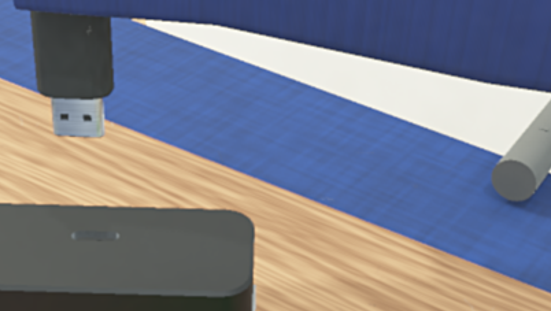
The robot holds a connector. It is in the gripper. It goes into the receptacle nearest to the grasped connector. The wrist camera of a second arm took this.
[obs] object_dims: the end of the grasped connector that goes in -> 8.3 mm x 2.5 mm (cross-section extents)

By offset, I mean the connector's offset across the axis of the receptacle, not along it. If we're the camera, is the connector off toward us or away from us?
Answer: toward us

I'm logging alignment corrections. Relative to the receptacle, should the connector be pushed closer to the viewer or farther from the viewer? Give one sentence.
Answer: It should be pushed farther from the viewer.

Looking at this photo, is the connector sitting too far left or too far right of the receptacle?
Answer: It's sitting too far left.

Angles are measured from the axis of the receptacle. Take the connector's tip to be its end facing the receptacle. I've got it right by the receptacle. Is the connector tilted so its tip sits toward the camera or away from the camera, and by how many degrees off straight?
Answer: Tip toward the camera, 12°

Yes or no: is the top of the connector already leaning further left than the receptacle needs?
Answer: no

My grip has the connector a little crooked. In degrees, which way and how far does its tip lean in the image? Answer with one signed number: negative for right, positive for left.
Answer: 3°

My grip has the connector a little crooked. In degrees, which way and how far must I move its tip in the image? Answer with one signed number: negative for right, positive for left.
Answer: -3°
